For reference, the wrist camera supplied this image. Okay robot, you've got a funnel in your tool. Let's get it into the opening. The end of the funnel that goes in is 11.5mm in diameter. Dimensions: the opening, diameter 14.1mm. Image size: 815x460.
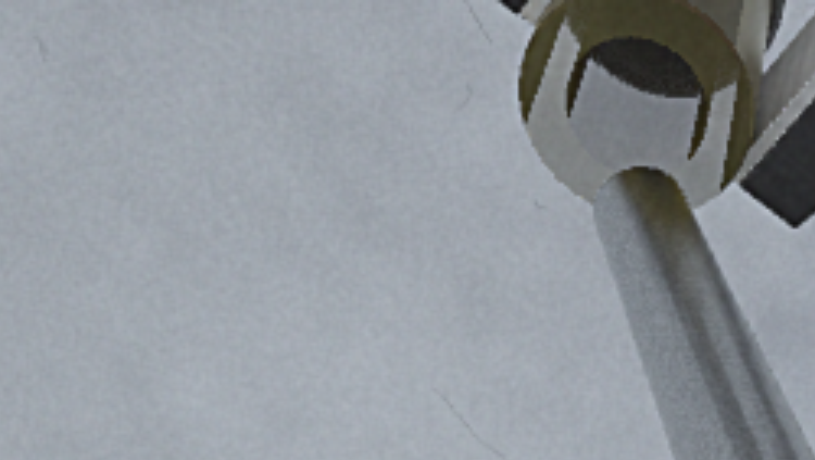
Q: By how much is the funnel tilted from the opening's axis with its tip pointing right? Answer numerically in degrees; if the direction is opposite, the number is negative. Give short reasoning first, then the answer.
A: Tip at (639, 209)
30 mm back along its center line: (716, 395)
If it were straight, that would be at (601, 372)
The difference has a component of 118.6 px right
At about 11.75 px/mm, that's 118.6 / 11.75 = 10.1 mm
Its back end leans asin(10.1 / 30) = 20° that way, so its tip points left
So: -20
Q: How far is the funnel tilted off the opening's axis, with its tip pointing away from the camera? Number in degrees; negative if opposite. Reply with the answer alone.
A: 0
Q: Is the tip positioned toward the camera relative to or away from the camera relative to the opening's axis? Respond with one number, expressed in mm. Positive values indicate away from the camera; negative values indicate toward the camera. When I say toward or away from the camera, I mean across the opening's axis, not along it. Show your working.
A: Tip at (639, 209), opening at (636, 109)
Gap along the axis ≈ 8.6 mm
Pushed straight in, it lands at (648, 170)
Its miss has a component of 55.0 px away from the camera
Scale that way ≈ 9.47 px/mm
Offset = 55.0 / 9.47 = 5.8 mm
So: 5.8
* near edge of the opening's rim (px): (653, 40)
